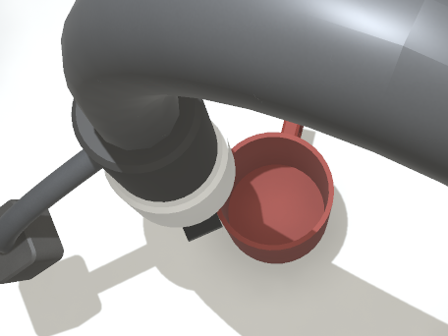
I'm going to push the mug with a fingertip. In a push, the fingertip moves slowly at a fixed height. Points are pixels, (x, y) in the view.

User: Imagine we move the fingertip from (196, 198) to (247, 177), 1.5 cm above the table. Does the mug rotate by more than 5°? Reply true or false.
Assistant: true
